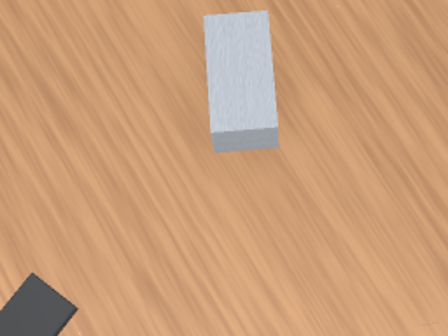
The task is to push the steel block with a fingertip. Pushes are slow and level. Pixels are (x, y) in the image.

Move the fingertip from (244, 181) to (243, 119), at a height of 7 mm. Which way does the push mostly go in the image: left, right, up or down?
up

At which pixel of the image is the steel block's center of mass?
(241, 81)

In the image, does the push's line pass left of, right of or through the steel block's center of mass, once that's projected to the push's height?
Through it

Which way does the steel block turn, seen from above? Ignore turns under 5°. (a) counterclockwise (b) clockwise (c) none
c
